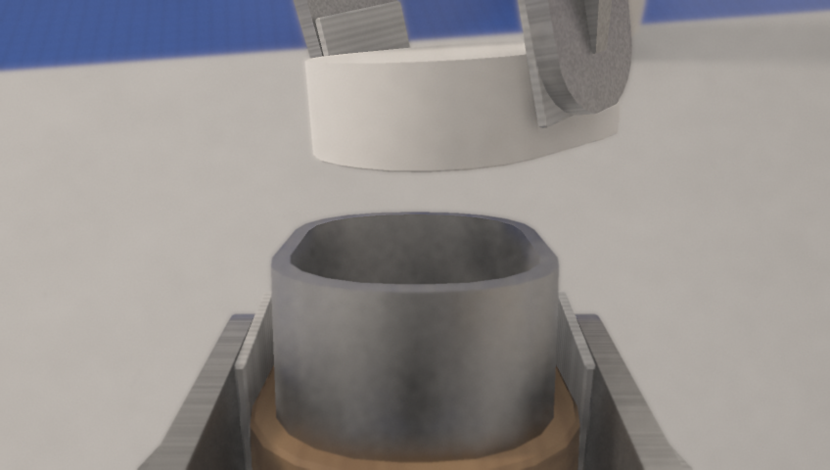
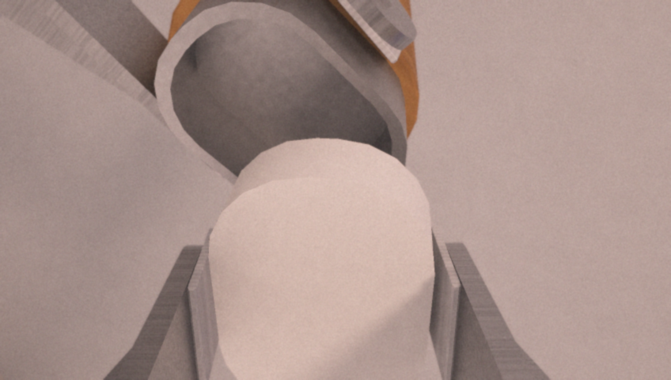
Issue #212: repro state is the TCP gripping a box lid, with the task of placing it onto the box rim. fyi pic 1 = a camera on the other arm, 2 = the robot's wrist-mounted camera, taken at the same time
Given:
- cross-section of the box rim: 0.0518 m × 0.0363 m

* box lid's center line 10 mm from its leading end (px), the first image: (469, 78)
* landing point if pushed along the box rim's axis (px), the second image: (333, 222)
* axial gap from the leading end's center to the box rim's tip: 12.6 mm
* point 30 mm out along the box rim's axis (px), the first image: (415, 18)
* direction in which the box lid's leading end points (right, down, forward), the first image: [0.05, 0.96, 0.28]
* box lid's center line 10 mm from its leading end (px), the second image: (323, 294)
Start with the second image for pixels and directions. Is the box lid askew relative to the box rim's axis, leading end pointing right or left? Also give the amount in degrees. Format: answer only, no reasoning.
3 degrees right
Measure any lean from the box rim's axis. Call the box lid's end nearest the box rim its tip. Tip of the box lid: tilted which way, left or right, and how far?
3° to the right
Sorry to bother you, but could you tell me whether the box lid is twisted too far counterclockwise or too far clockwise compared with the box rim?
Clockwise
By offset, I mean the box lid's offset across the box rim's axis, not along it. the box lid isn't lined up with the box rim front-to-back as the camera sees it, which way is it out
back, away from the camera
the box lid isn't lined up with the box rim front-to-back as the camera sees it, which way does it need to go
forward, toward the camera
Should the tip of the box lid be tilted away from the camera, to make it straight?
No
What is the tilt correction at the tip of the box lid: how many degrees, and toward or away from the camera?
5° toward the camera
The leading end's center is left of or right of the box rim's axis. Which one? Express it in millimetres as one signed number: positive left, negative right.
-13.4
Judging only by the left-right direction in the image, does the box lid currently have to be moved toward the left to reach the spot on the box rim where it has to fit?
Yes
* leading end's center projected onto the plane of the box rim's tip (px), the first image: (470, 214)
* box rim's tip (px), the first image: (415, 242)
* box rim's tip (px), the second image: (283, 126)
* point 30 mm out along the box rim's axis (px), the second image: (257, 224)
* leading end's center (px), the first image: (471, 139)
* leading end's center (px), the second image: (328, 261)
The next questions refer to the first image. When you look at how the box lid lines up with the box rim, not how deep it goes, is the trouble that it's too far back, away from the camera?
Yes
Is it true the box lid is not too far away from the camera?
No
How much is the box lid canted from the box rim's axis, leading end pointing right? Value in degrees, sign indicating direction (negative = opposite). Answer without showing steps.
3
